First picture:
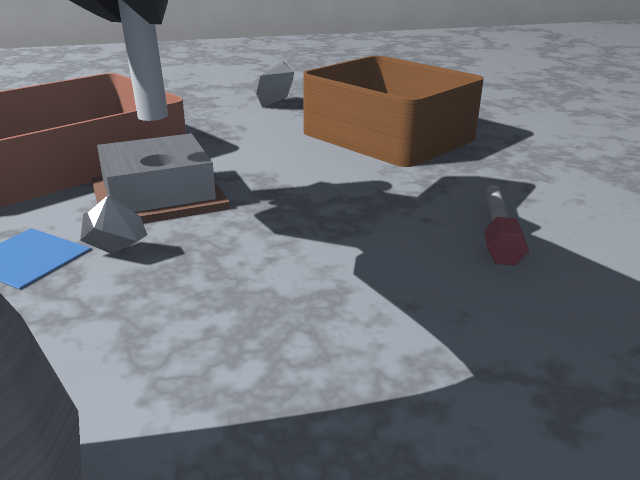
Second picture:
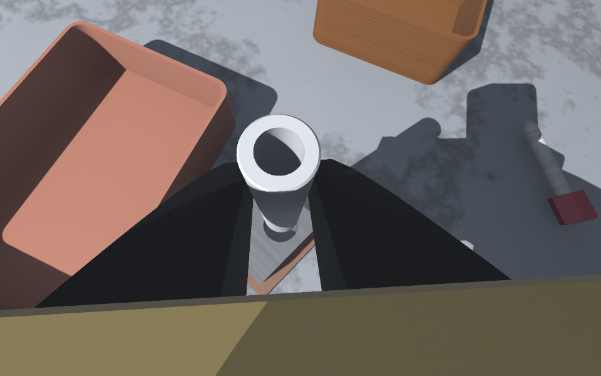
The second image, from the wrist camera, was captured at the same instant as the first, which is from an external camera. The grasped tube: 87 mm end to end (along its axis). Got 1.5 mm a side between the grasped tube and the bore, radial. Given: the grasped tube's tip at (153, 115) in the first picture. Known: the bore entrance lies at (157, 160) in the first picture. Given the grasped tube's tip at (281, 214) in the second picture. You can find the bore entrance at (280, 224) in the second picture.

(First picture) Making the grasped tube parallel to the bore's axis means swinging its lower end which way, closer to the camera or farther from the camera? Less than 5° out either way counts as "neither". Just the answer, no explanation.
neither

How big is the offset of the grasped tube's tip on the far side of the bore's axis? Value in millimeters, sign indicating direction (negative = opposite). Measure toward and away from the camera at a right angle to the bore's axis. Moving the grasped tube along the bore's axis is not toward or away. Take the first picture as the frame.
+1

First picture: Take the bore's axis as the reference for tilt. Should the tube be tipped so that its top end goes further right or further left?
right

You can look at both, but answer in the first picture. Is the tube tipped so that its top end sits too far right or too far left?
left

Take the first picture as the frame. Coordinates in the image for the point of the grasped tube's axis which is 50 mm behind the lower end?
(139, 26)

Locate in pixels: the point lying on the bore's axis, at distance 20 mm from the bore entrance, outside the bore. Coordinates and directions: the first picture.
(153, 128)

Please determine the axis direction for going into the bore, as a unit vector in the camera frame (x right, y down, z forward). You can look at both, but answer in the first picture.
[-0.01, 0.88, 0.48]

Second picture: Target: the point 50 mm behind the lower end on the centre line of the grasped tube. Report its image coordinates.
(280, 191)

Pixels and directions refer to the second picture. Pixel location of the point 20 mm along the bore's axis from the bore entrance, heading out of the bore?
(280, 218)

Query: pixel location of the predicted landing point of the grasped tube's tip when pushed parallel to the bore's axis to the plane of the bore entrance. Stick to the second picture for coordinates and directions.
(281, 223)

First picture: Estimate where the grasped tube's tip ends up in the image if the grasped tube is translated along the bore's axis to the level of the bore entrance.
(158, 159)
